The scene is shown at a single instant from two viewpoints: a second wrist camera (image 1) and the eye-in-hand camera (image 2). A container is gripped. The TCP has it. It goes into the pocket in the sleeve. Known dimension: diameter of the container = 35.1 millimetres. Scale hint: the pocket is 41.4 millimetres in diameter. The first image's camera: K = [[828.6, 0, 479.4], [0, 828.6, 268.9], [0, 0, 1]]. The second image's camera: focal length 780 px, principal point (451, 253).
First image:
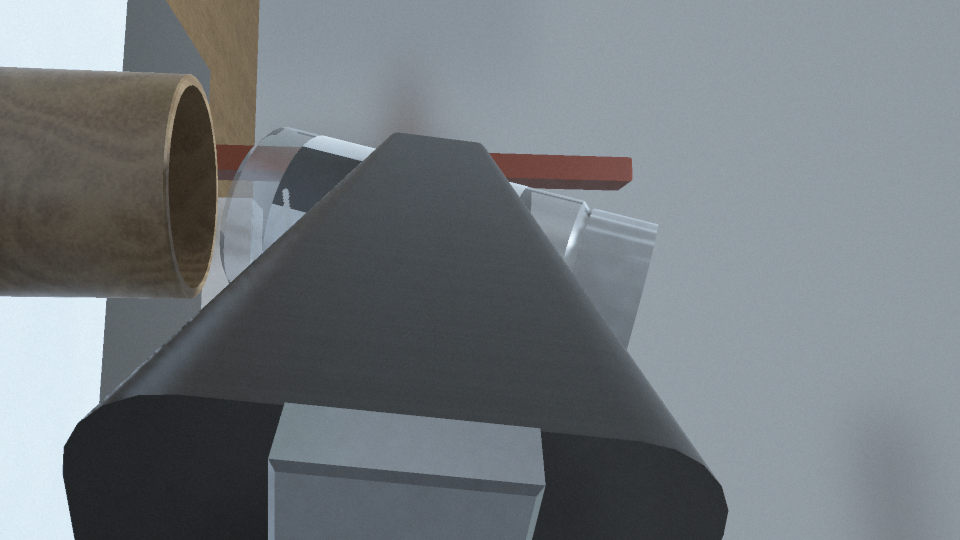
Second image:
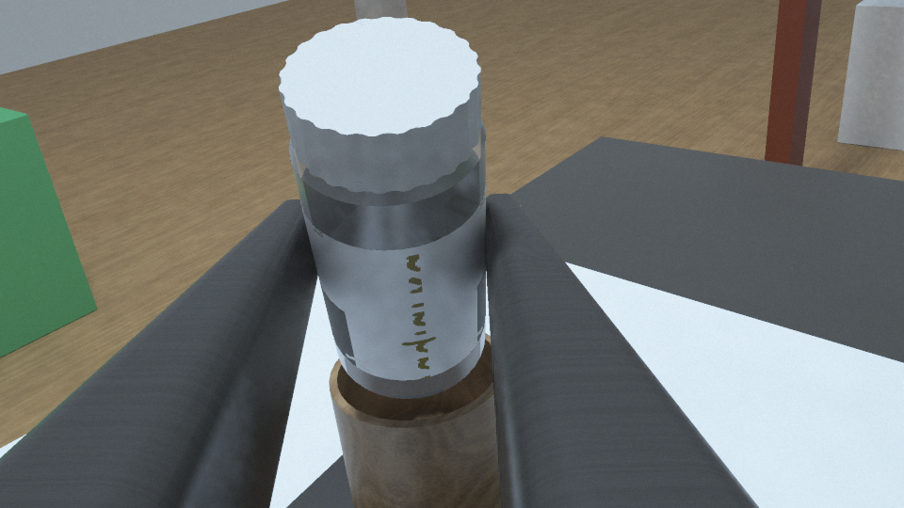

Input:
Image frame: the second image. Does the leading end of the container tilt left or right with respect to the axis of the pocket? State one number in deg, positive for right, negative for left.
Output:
-1

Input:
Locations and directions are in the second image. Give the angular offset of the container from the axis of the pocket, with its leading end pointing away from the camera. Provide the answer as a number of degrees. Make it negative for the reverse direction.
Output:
+21

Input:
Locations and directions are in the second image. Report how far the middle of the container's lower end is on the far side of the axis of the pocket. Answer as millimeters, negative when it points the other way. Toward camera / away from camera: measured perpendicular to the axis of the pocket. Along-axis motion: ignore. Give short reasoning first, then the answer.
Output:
The second image: leading end at (411, 339), pocket at (417, 367)
The first image: leading end at (261, 211), pocket at (195, 187)
Let g be the gap along the axis, d the offset away from the second image's camera, and s the offset to the right in the second image
s ≈ -0.6 mm
In the second image it looks 6.8 mm out along the axis: 0.82 g + 0.58 d = 6.8
In the first image it looks 4.4 mm across the axis (down is positive): -0.57 d + 0.82 s = 4.4
Solving: g = 14.4 mm, d = -8.6 mm
Final answer: -8.6
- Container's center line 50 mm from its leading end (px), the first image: (501, 276)
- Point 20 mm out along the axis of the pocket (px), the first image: (294, 190)
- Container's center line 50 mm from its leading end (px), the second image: (393, 184)
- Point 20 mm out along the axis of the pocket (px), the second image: (408, 300)
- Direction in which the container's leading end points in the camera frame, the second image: [0.03, 0.67, 0.74]
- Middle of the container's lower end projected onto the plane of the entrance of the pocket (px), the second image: (418, 388)
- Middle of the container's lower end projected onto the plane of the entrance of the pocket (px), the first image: (186, 209)
